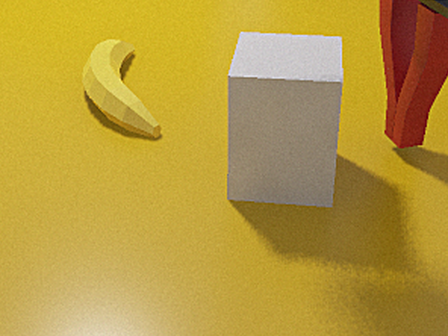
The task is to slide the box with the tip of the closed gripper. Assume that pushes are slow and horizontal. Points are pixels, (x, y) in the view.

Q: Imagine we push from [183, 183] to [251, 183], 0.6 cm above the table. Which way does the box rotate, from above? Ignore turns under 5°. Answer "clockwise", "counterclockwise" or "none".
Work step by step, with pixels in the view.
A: In the view, it goes mostly right.
The center of mass is at [285, 117]. Projected to the push's height, it's at [282, 165].
The push's line passes below the center of mass.
Pushing right, below the center of mass, turns it counterclockwise.
Answer: counterclockwise
